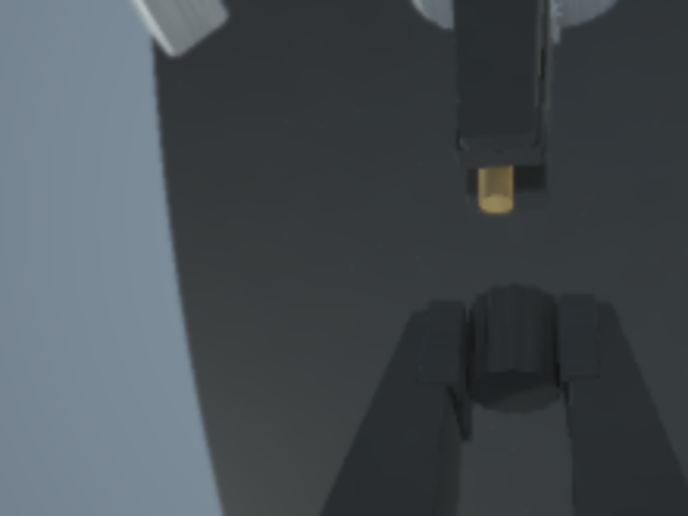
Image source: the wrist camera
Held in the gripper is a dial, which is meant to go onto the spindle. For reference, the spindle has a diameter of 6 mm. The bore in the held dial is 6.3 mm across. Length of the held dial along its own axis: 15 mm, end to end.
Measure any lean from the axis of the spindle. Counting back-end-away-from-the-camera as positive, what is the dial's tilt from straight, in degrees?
-8.6 degrees
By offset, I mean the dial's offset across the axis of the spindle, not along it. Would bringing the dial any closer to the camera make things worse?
Yes
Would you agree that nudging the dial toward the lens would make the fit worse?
Yes
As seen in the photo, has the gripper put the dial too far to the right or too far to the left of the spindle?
It has put it too far to the right.
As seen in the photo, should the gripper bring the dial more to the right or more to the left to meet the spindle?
It should bring it more to the left.
